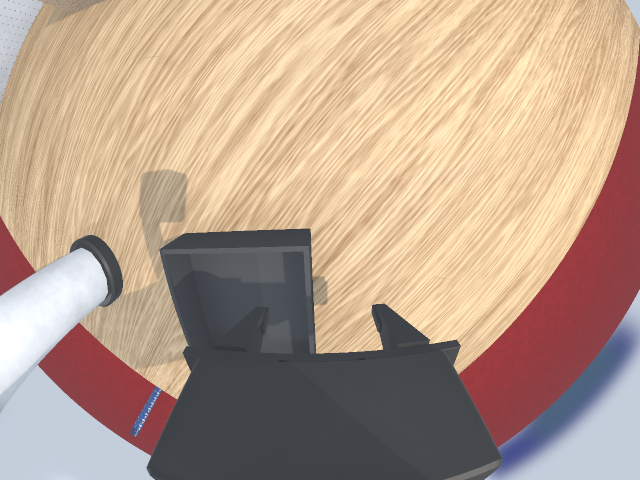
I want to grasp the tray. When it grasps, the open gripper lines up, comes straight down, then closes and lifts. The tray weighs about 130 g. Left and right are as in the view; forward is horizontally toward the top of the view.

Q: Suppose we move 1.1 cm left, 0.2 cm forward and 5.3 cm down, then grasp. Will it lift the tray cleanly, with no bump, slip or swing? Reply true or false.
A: true

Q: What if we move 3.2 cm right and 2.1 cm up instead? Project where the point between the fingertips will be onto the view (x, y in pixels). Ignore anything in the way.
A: (377, 328)

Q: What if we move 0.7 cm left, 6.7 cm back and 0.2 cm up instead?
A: (311, 380)
